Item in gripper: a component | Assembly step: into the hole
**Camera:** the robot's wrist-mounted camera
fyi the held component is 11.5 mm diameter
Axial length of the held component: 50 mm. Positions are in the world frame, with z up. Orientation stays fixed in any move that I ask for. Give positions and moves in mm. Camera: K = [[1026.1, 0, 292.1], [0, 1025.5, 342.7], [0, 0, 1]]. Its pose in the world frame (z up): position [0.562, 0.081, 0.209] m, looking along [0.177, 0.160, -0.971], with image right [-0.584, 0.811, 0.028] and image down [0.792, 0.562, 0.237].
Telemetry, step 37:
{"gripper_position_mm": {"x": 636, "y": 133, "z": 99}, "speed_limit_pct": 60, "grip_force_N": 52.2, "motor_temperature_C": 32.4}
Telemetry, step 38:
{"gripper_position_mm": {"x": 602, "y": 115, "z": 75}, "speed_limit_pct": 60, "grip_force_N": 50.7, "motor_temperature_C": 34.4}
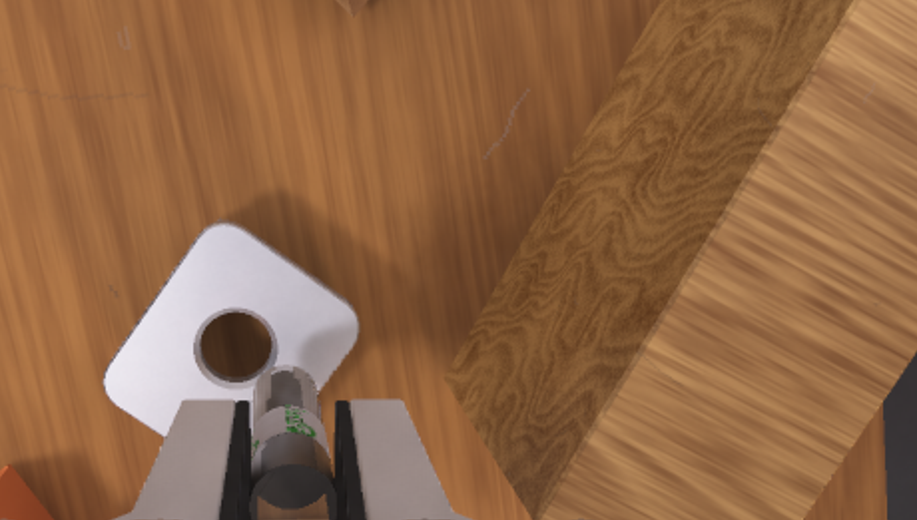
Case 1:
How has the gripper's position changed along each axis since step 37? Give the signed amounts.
{"x": -34, "y": -18, "z": -24}

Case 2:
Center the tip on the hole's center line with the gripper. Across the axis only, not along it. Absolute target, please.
{"x": 604, "y": 105, "z": 75}
